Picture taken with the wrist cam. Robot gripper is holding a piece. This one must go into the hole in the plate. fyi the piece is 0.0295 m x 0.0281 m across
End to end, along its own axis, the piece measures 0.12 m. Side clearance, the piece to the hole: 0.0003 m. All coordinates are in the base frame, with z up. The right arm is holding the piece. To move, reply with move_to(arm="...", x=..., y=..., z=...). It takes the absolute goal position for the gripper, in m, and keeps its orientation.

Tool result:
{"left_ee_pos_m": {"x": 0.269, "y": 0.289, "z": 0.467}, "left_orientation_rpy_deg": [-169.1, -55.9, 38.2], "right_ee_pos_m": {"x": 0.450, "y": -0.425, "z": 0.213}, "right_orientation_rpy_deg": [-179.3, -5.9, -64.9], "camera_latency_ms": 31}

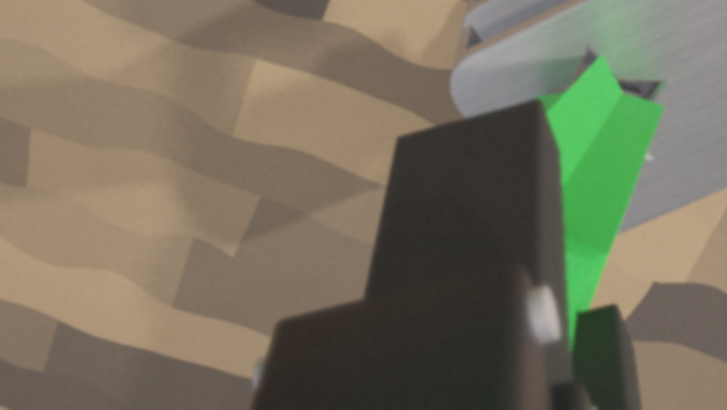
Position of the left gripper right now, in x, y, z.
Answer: {"x": 0.269, "y": 0.289, "z": 0.467}

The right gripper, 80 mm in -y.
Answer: move_to(arm="right", x=0.450, y=-0.505, z=0.213)

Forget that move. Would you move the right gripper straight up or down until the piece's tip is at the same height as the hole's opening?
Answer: move_to(arm="right", x=0.450, y=-0.425, z=0.209)
